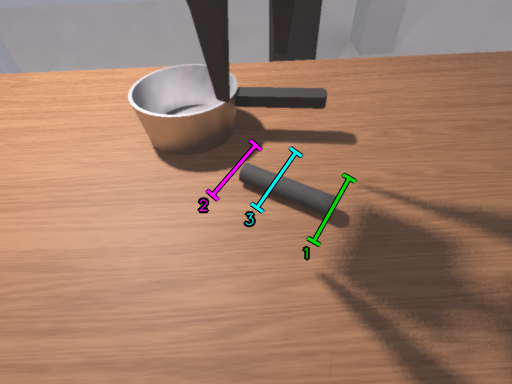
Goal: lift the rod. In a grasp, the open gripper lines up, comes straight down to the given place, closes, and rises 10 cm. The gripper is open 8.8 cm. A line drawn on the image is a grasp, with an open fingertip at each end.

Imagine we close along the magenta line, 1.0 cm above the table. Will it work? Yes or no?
No
